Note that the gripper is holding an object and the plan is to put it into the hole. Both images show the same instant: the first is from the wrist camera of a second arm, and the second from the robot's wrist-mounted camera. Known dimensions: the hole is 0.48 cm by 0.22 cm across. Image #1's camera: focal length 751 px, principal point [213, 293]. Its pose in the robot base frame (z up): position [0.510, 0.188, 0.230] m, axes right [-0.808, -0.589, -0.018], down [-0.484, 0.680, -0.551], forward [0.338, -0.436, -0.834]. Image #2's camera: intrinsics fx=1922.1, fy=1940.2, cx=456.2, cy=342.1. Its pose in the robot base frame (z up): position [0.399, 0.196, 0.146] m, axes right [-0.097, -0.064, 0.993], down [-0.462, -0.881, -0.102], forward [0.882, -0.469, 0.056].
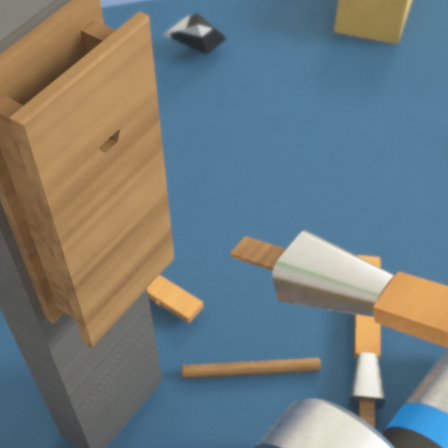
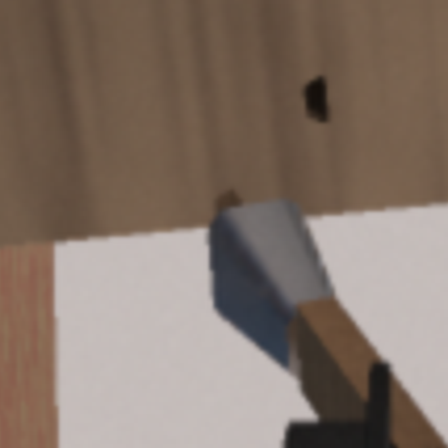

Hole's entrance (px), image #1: [110, 143]
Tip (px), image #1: [238, 248]
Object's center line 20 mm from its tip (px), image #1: [353, 286]
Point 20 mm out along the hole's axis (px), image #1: [214, 199]
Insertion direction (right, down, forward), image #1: [-0.81, -0.48, 0.34]
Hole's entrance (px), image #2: [316, 100]
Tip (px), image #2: [225, 212]
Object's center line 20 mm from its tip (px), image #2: [296, 314]
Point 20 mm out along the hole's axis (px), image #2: [323, 182]
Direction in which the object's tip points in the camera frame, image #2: [-0.37, -0.44, 0.82]
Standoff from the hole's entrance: 24.5 mm
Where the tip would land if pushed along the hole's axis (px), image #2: [227, 109]
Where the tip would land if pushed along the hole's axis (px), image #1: [117, 180]
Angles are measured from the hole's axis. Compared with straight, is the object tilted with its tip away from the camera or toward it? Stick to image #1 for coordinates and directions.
It's tilted with its tip away from the camera.
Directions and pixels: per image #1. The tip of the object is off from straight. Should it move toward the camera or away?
toward
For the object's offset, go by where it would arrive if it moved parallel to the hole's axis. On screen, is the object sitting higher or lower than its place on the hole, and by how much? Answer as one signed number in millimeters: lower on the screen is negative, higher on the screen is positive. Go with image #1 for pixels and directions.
-4.6 mm
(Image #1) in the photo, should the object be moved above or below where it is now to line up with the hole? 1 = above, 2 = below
1
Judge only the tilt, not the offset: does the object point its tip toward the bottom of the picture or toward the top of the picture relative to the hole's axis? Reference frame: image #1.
Down
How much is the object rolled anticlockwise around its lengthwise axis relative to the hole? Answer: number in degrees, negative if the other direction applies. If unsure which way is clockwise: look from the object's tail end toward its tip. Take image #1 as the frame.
-3
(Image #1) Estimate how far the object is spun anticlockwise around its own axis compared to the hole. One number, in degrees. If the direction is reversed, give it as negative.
-3
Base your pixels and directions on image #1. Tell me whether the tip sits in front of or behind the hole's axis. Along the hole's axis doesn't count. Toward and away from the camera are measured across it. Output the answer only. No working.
Behind
